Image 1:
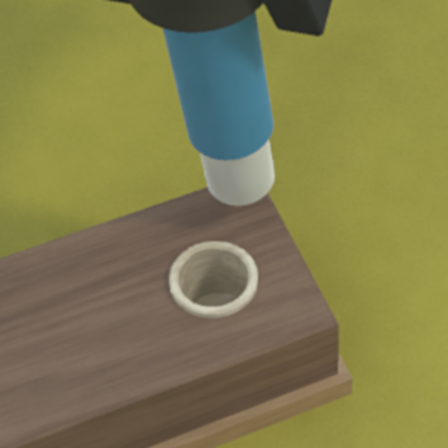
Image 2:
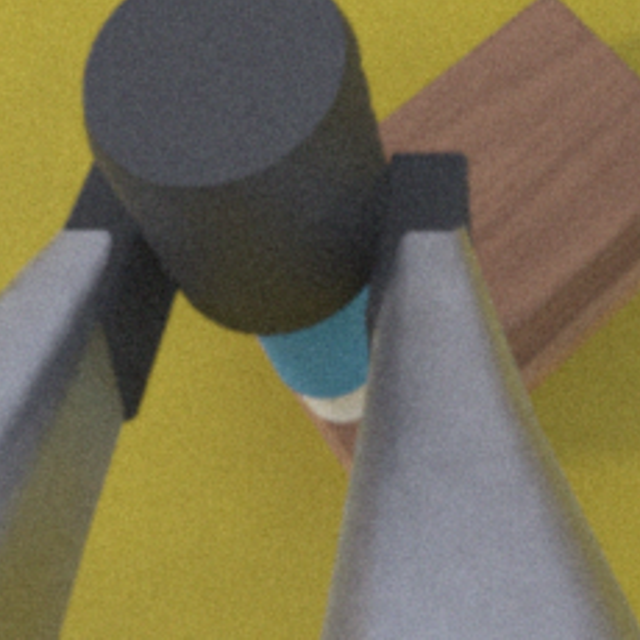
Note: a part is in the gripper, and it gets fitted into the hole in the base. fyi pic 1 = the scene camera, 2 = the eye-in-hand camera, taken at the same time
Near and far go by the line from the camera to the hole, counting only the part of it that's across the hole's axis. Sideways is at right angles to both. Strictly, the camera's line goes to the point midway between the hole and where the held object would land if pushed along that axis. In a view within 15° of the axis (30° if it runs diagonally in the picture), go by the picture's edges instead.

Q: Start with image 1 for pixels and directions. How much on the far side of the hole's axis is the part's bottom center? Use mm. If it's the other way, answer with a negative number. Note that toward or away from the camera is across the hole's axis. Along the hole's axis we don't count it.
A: 17.7

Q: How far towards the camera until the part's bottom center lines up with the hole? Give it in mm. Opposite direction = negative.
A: 17.7

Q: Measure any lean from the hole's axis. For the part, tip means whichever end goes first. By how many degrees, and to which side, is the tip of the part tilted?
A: 4° to the right

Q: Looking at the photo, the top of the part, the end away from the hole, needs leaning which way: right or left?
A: right

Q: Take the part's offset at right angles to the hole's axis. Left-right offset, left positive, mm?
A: -7.5 mm

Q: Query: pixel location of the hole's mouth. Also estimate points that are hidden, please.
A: [213, 275]

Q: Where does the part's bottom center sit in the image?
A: [241, 179]

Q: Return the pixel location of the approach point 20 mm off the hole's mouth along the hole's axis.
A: [206, 217]

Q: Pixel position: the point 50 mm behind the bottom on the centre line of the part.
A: [206, 6]

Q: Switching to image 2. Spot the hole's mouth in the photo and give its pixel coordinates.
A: [367, 260]

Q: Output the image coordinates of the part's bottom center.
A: [347, 372]

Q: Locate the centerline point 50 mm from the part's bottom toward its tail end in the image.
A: [291, 241]

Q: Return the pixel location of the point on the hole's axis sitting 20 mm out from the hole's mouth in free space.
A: [342, 214]

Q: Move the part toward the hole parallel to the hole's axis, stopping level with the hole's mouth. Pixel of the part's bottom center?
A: [357, 386]

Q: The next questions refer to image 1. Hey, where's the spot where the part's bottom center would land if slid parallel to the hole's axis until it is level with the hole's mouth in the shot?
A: [242, 203]
